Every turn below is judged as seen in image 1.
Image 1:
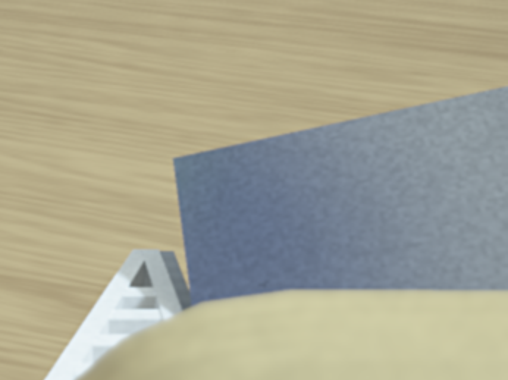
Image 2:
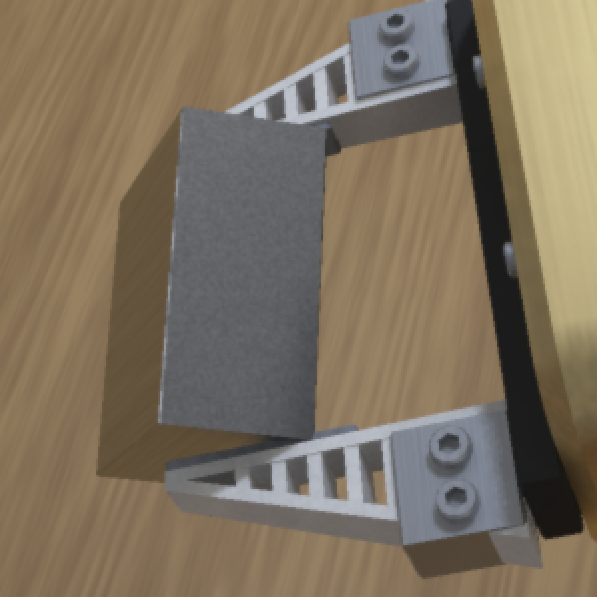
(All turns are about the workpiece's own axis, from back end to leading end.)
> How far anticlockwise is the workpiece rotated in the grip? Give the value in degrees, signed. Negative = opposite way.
20
